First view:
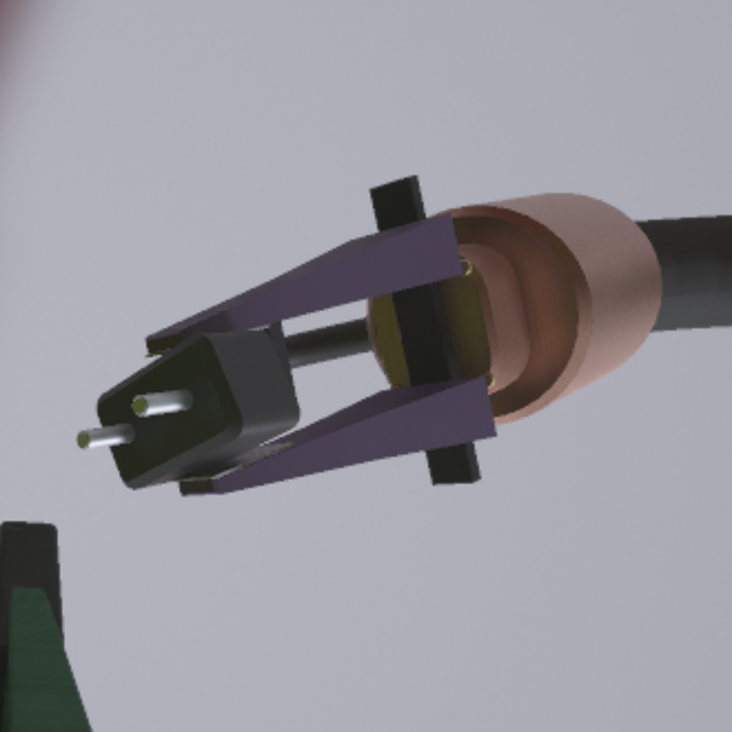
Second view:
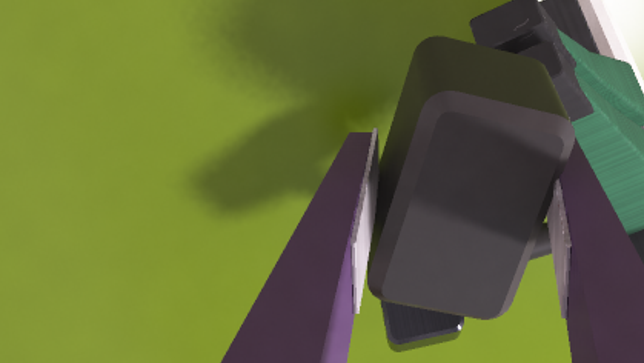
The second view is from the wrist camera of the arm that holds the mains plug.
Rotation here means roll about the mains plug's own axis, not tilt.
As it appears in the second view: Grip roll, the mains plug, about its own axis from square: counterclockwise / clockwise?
clockwise
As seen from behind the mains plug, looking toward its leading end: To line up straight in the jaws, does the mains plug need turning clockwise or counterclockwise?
counterclockwise
